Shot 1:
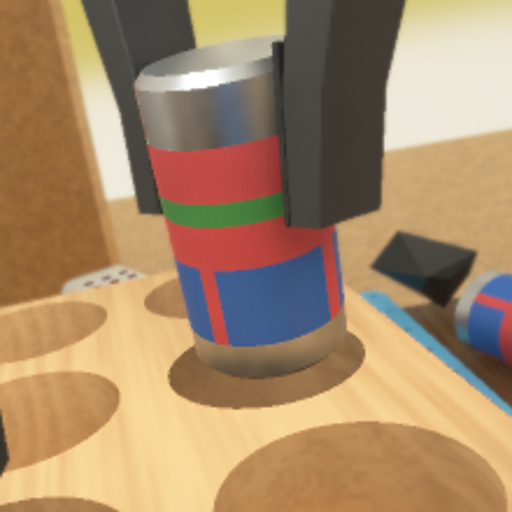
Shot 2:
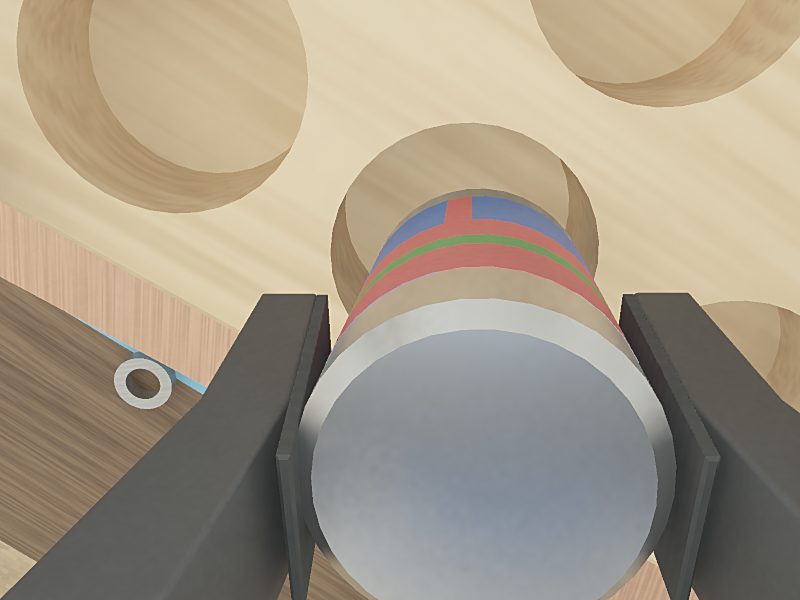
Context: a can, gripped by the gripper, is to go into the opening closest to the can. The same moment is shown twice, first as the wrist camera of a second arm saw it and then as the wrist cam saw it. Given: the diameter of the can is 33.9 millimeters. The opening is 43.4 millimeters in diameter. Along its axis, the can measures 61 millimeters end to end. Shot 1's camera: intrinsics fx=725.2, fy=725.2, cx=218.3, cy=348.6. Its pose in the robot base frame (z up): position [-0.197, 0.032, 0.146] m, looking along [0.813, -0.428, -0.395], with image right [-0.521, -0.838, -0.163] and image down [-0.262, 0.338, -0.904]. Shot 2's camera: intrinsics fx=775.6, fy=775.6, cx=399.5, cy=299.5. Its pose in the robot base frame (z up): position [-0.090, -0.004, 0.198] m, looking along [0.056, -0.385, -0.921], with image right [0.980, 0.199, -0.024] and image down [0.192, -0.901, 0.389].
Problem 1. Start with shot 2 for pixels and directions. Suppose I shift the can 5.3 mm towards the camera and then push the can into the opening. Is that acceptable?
No. Tilt the can's tail end 3 degrees right and 6 degrees away from the camera, pivoting on its leading end. Then make that move, and slide it straight in.
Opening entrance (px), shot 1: (265, 359)
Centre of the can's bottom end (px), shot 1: (271, 341)
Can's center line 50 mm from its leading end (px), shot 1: (232, 117)
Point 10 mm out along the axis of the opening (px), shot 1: (258, 317)
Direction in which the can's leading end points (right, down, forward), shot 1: [0.19, 0.85, 0.50]
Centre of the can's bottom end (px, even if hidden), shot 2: (477, 290)
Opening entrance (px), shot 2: (463, 257)
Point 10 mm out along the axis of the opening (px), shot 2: (467, 280)
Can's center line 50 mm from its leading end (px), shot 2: (479, 431)
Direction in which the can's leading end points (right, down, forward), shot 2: [0.09, -0.30, 0.95]
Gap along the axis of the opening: 1.9 mm
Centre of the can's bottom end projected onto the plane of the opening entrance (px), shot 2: (476, 286)
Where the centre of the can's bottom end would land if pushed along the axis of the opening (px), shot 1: (272, 349)
